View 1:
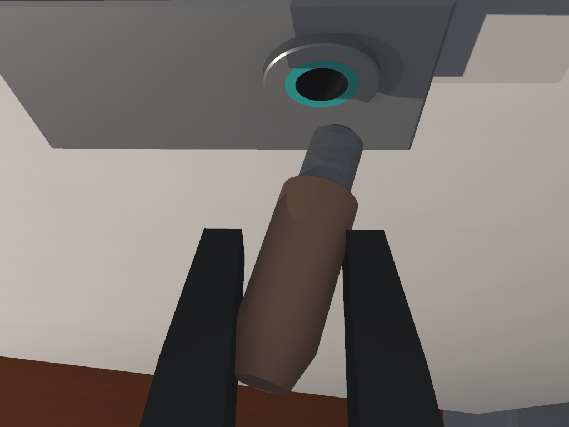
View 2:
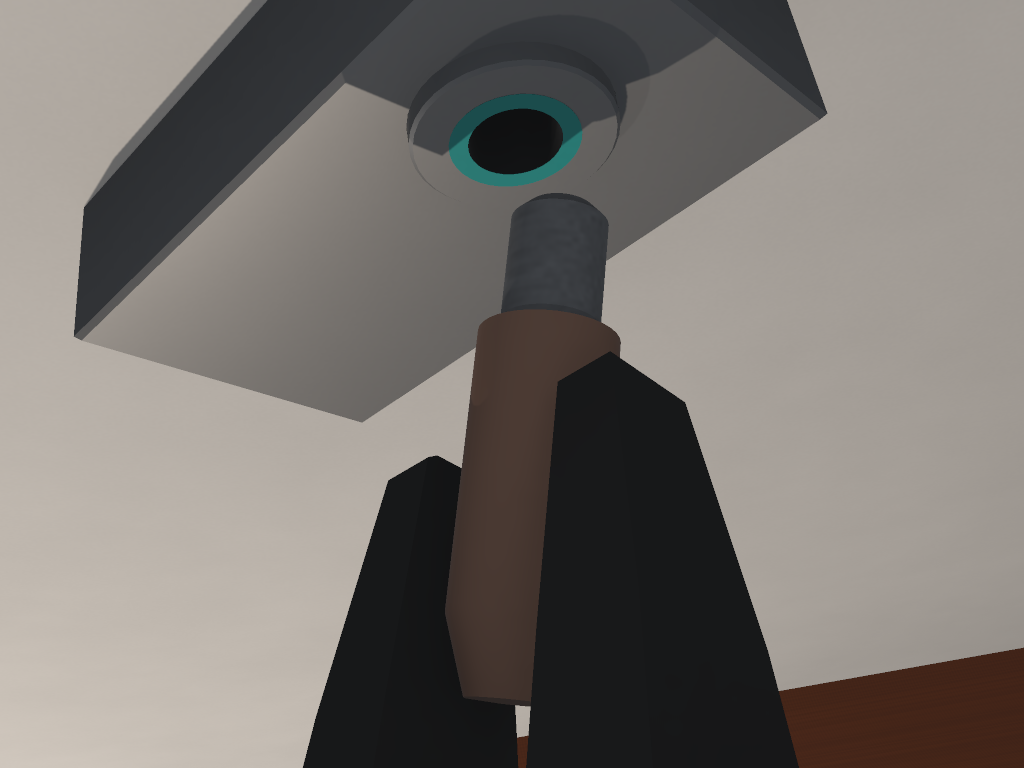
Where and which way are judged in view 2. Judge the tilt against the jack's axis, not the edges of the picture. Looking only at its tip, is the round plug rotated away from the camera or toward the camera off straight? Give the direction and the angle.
Toward the camera, 8°
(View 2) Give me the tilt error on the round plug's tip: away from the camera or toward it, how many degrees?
Toward the camera, 8°
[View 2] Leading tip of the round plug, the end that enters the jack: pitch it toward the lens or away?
Away
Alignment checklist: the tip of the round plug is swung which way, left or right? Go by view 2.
right
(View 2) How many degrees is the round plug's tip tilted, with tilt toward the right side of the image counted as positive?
14°
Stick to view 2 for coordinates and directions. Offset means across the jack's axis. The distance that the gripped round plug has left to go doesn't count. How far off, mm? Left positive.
-3 mm
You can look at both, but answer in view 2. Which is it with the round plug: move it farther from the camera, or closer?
Move it farther from the camera, 1 mm.
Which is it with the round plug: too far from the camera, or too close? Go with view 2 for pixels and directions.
Too close to the camera, 1 mm.
